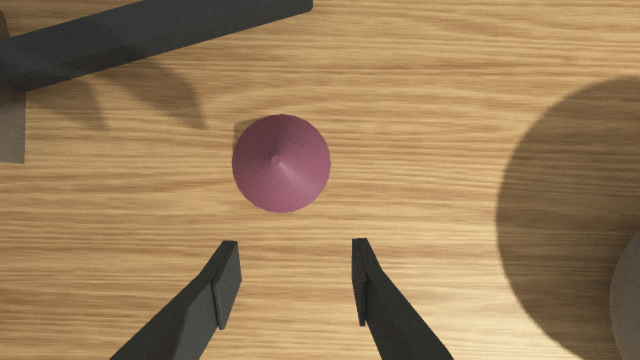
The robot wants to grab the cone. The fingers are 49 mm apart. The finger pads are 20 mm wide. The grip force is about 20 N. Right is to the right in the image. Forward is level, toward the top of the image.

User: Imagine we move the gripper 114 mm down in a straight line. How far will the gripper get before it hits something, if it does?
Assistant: About 90 mm
